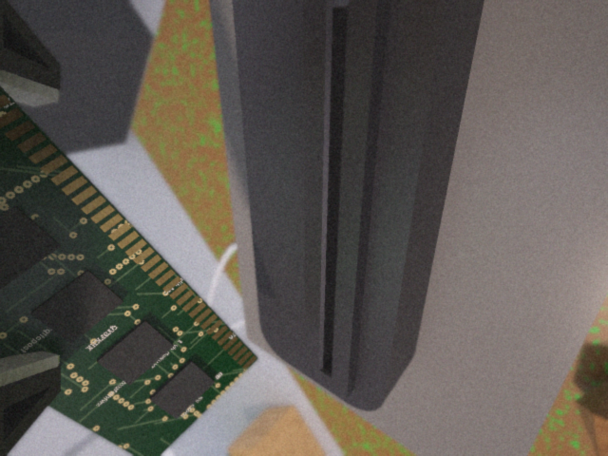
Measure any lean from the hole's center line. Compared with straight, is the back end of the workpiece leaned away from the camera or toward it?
Away from the camera
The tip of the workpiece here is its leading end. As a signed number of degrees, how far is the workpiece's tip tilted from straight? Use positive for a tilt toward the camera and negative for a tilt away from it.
+26°
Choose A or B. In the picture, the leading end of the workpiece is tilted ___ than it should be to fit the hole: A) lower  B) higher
B
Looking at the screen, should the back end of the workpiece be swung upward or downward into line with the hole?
upward
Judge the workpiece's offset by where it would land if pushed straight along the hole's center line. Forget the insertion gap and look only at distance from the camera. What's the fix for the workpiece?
Move it toward the camera.
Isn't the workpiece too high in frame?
Yes
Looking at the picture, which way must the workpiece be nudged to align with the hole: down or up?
Down
